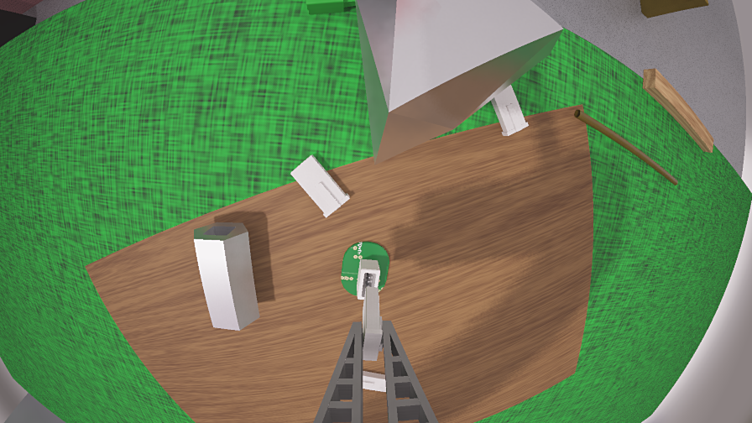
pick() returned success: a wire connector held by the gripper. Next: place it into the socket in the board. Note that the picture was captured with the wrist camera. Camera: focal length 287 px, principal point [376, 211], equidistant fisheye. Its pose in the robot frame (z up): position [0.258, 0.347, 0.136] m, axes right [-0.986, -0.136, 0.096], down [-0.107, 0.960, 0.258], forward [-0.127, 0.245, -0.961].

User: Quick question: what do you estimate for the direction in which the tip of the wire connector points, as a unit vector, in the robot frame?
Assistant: [-0.05, -0.13, -0.99]

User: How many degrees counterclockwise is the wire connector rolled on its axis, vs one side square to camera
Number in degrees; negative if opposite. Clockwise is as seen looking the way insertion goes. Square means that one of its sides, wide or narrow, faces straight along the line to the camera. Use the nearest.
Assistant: -7.4

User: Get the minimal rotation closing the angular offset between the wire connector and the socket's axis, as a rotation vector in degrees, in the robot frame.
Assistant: [7, -3, 0]

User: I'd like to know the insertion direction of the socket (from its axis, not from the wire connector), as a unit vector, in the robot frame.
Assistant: [0.00, 0.00, -1.00]

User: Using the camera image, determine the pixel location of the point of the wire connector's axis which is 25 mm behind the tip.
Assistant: [371, 343]

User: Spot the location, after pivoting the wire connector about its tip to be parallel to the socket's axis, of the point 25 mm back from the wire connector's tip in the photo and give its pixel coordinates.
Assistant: [376, 337]

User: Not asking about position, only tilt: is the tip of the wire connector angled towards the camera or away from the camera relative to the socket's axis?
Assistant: towards

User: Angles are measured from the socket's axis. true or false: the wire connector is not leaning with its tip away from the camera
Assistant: true

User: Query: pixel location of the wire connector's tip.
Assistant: [370, 298]

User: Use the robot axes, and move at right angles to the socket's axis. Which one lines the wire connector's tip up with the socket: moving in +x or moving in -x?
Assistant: -x

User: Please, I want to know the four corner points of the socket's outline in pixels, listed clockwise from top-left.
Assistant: [364, 272], [376, 273], [372, 297], [361, 297]

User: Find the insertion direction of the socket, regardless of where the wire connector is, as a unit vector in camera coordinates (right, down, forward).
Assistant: [-0.10, -0.26, 0.96]

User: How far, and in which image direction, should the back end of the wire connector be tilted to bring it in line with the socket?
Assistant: 4.6° to the right

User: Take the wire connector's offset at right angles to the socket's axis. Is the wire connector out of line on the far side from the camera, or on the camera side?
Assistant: On the camera side, 5.8 mm.

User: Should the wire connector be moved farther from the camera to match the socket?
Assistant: Yes

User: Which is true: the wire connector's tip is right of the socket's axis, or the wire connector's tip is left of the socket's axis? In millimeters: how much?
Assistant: left, 0.1 mm

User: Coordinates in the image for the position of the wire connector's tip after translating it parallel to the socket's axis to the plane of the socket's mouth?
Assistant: [366, 275]

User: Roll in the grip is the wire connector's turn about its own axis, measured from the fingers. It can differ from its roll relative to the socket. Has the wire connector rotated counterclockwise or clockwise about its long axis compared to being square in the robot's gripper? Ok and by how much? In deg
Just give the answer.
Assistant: clockwise, 9.2 degrees

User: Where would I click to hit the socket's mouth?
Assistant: [368, 285]

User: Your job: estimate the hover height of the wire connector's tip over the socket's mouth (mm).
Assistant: 21.1 mm

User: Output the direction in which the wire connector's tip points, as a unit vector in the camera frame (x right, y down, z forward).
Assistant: [-0.03, -0.37, 0.93]
